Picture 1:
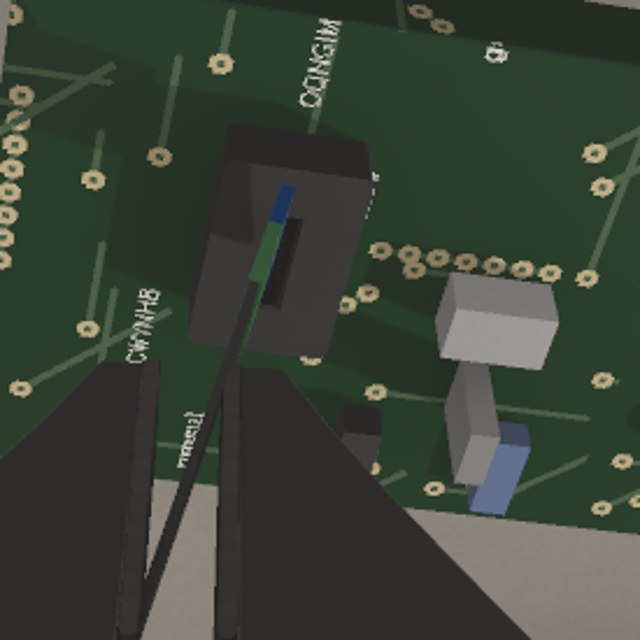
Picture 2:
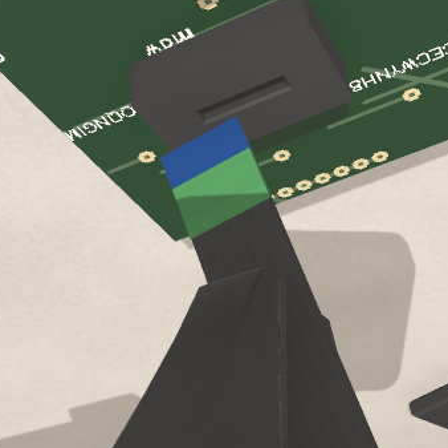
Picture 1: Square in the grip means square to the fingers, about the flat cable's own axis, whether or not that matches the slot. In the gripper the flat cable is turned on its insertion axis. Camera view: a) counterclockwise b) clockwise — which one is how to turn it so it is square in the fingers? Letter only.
a
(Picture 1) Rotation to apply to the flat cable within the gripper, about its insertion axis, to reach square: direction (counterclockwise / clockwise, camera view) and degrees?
counterclockwise, 7°
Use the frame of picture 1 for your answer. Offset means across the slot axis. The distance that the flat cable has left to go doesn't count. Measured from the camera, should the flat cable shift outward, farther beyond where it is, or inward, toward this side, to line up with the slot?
Outward
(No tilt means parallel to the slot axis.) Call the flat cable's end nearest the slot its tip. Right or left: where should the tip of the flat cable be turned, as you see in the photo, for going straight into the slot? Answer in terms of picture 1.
left
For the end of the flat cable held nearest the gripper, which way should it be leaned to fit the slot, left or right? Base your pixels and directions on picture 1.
right
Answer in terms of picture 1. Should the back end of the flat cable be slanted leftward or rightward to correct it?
It should be slanted rightward.
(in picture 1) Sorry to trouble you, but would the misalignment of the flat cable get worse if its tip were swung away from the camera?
No
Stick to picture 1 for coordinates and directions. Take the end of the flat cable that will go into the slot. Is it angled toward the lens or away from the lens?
Toward the lens
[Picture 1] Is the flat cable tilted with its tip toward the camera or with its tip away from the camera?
It's tilted 6° with its tip toward the camera.
